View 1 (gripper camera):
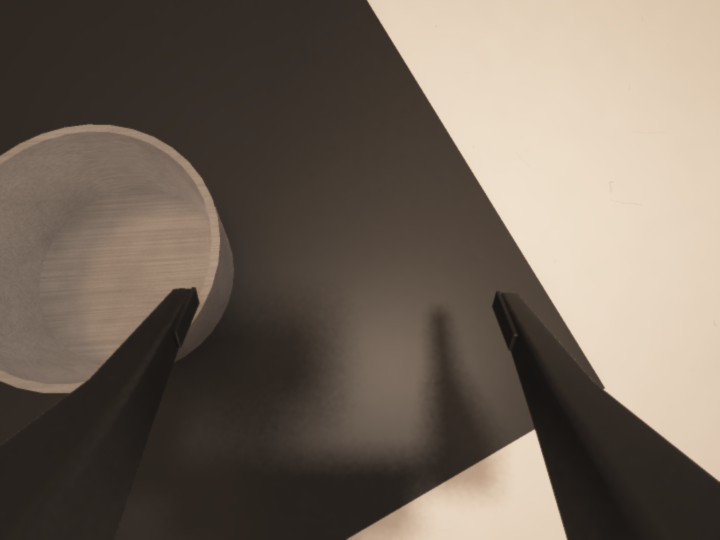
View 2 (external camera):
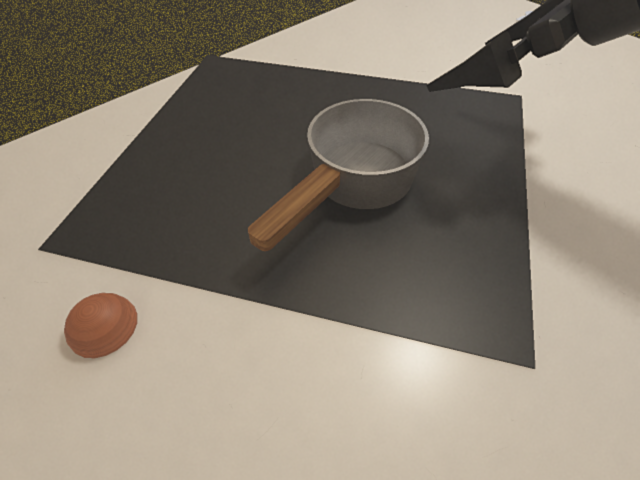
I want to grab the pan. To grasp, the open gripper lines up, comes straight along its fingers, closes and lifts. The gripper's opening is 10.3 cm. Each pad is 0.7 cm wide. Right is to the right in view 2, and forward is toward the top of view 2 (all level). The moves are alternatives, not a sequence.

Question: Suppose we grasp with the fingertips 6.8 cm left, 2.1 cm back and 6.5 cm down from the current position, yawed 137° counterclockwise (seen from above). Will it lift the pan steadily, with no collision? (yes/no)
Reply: no

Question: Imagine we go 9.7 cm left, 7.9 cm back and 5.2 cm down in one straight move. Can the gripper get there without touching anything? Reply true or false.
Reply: false

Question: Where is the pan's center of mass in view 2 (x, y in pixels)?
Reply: (361, 162)

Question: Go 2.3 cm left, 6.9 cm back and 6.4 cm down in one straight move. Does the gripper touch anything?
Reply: Yes
